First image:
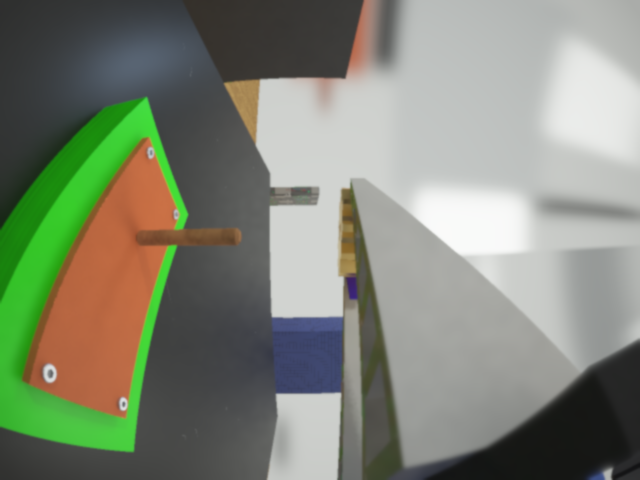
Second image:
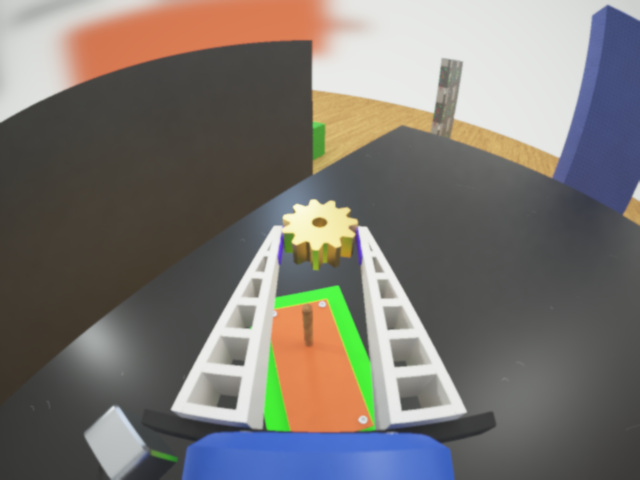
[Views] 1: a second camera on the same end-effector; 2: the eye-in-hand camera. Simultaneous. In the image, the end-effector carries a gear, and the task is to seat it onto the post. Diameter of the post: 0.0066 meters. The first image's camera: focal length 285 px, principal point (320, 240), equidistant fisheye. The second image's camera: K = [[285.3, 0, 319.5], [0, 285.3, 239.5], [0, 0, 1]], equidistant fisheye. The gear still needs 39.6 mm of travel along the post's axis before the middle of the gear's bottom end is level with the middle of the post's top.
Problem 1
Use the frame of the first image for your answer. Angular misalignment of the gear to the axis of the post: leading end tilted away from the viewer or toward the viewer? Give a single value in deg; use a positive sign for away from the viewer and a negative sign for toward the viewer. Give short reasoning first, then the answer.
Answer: If it were straight, the gear would be seen about 96° from end-on
It's seen about 93° from end-on
Its back end leans 96 - 93 = 3° toward the viewer, so its leading end points away from the viewer
Answer: 3

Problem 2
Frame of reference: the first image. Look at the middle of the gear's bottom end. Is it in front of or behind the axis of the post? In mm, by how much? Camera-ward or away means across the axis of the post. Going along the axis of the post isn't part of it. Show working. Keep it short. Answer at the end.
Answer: The first image: leading end at (339, 232), post at (240, 236)
The second image: leading end at (319, 242), post at (307, 306)
Let g be the gap along the axis, d the offset away from the first image's camera, and s the offset downward in the first image
s ≈ -1.4 mm
In the first image it looks 42.0 mm out along the axis: 0.97 g + 0.24 d = 42.0
In the second image it looks 8.1 mm across the axis (right is positive): 0.62 d + 0.79 s = 8.1
Solving: g = 39.6 mm, d = 14.8 mm
Answer: 14.8 mm behind

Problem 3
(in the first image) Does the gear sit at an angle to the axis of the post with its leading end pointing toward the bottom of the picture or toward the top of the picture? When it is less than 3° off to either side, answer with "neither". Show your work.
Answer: Leading end at (339, 232)
10 mm back along its center line: (362, 232)
If it were straight, that would be at (362, 232)
The difference has a component of 1.0 px toward the bottom of the picture
At about 2.31 px/mm, that's 1.0 / 2.31 = 0.4 mm
Its back end leans asin(0.4 / 10) = 2° that way, so its leading end points toward the top of the picture
Answer: neither

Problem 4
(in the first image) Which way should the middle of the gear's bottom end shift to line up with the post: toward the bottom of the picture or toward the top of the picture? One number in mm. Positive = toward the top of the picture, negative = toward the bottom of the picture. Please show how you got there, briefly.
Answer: Leading end at (339, 232), post at (240, 236)
Gap along the axis ≈ 39.6 mm
Pushed straight on, it lands at (248, 233)
Its miss has a component of 3.4 px toward the top of the picture
Scale that way ≈ 2.46 px/mm
Offset = 3.4 / 2.46 = 1.4 mm
Answer: -1.4

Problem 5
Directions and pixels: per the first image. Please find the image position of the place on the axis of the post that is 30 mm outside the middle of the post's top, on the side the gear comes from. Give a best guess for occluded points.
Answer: (318, 235)

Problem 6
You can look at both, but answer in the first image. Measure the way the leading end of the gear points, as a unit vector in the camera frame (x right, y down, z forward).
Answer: [-1.00, -0.03, 0.02]

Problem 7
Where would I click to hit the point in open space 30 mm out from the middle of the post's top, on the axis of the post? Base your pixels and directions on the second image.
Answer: (305, 272)

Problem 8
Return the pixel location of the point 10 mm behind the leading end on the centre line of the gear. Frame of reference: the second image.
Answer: (319, 228)

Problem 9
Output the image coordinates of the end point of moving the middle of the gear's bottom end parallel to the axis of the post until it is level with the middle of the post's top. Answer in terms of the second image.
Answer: (319, 290)
